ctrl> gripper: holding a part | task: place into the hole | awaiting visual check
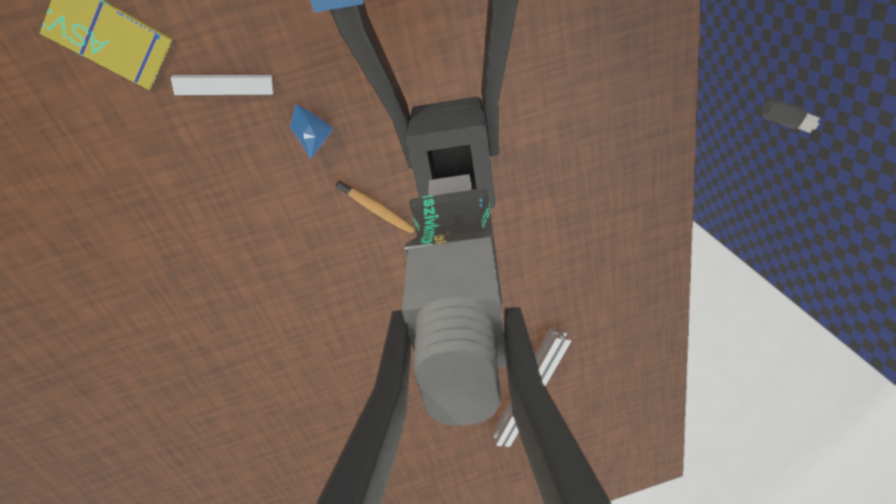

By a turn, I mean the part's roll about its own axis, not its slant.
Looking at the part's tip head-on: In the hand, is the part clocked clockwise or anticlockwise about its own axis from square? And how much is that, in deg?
clockwise, 7 degrees
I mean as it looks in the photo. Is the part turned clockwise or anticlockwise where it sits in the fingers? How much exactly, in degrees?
anticlockwise, 7 degrees
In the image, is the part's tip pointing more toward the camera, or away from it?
away
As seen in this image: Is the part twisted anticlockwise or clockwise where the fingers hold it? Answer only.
anticlockwise
